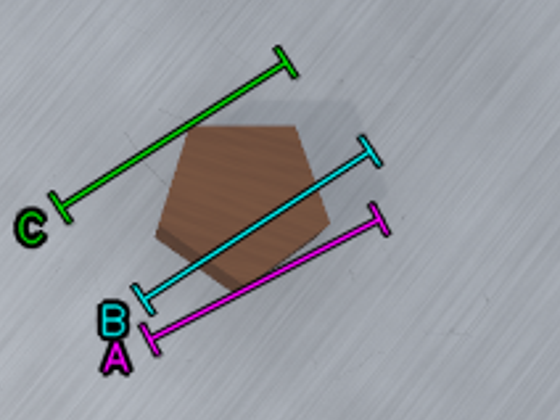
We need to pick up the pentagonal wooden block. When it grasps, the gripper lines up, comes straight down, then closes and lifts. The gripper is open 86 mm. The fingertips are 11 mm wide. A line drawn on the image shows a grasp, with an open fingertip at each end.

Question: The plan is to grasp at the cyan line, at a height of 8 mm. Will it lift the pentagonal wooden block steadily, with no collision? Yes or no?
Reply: Yes
